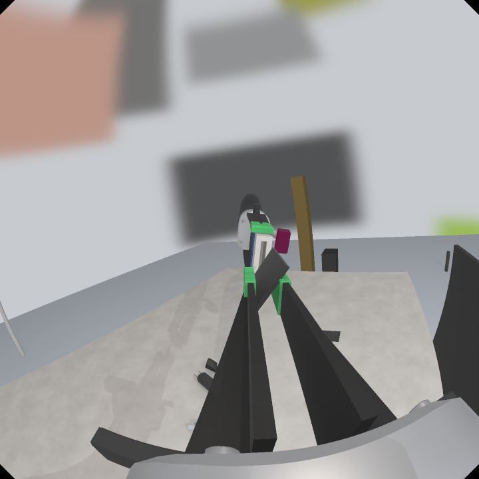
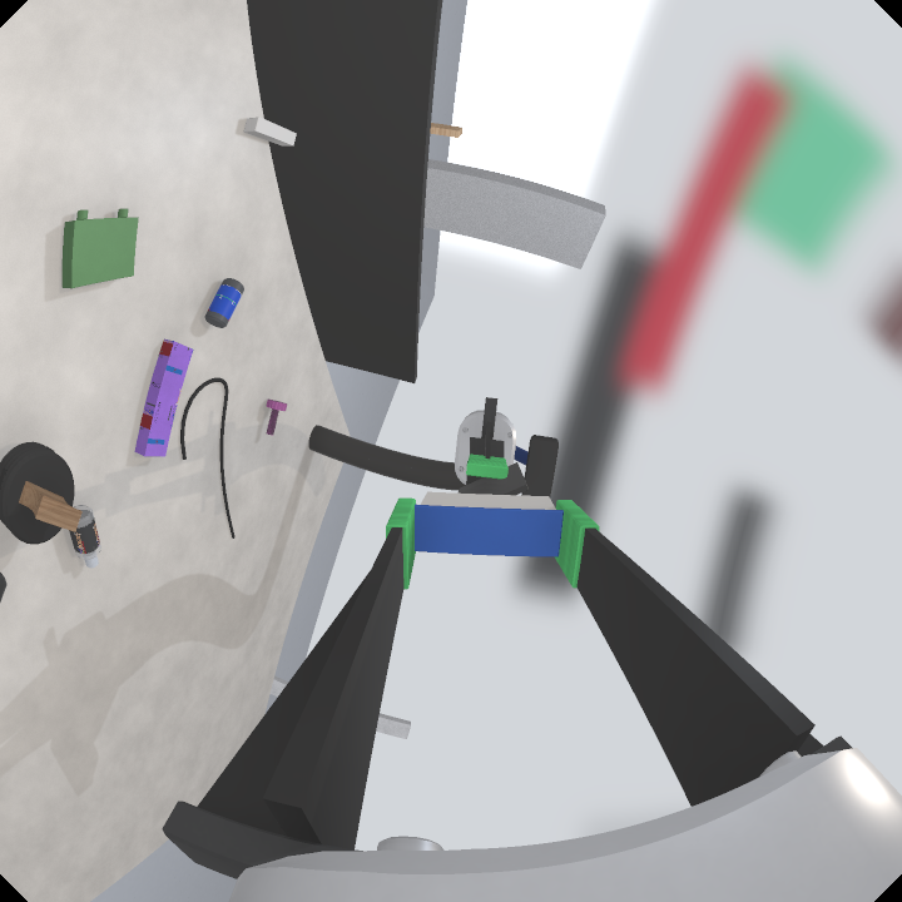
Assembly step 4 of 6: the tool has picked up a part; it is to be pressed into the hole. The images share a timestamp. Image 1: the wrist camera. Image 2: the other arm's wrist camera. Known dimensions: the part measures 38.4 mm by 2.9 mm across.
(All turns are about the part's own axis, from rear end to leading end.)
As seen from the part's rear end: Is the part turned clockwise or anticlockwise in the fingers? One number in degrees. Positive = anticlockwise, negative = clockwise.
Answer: -32
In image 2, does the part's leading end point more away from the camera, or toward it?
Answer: Toward
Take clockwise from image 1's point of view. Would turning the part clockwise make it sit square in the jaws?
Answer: No
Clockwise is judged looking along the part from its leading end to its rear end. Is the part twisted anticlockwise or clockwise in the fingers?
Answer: Anticlockwise
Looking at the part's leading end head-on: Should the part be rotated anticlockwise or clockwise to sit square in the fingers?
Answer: Clockwise
